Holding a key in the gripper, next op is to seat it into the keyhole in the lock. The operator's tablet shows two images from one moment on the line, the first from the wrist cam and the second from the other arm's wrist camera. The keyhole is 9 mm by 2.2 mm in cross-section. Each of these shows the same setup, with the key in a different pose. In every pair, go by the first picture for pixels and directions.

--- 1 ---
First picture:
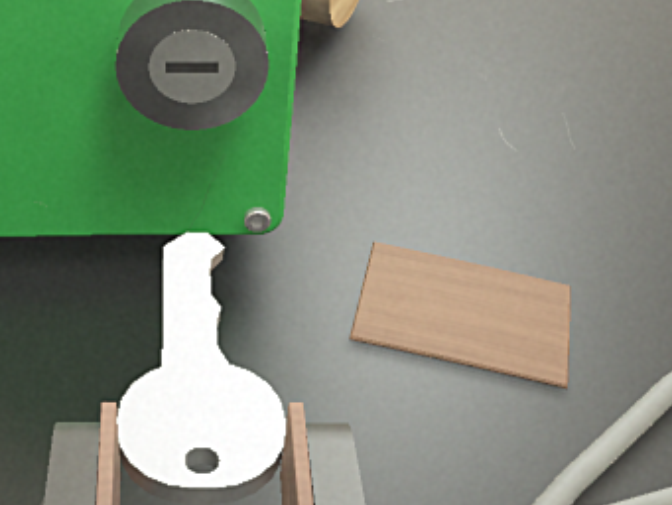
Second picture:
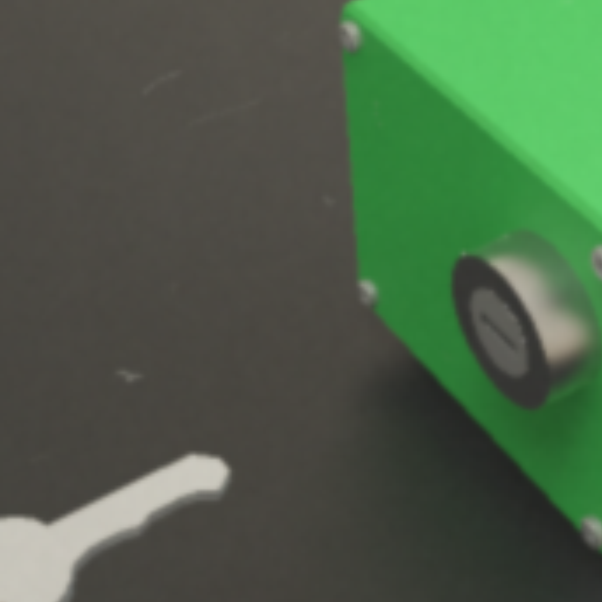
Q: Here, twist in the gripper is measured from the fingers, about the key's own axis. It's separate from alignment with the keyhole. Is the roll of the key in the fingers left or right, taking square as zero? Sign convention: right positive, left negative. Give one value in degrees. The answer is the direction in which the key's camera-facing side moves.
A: 0

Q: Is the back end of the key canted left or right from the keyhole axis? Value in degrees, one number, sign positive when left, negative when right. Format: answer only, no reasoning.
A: 0

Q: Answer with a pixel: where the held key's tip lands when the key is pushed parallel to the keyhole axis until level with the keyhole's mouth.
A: (192, 67)

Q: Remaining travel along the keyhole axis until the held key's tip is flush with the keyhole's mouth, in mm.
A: 48 mm

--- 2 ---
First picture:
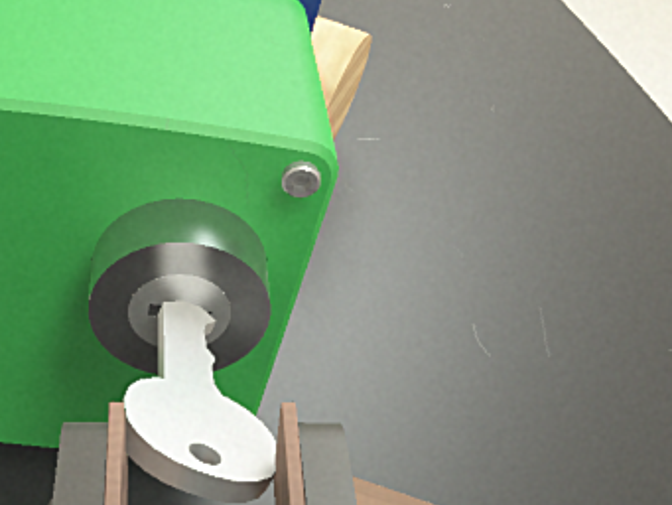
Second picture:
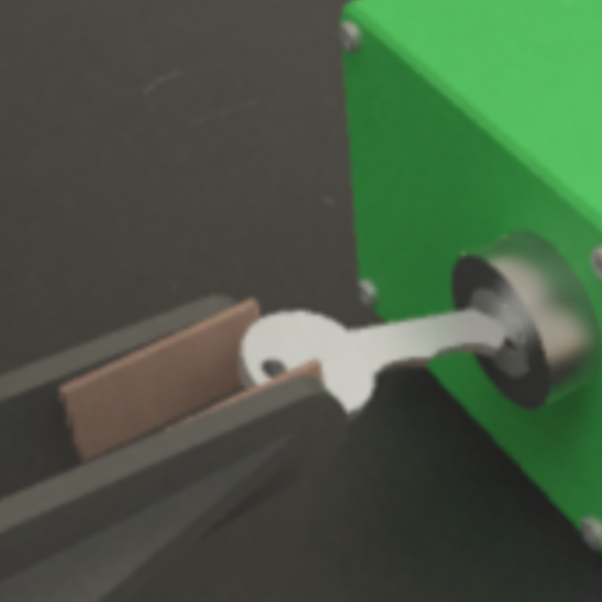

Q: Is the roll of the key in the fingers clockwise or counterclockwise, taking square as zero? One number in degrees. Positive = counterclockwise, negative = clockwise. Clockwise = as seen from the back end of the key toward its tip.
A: -22

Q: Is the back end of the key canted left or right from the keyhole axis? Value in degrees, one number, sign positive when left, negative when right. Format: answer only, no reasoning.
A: -1

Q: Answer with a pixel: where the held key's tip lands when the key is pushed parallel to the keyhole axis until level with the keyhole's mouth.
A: (189, 307)

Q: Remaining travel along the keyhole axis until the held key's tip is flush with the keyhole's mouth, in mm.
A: 1 mm
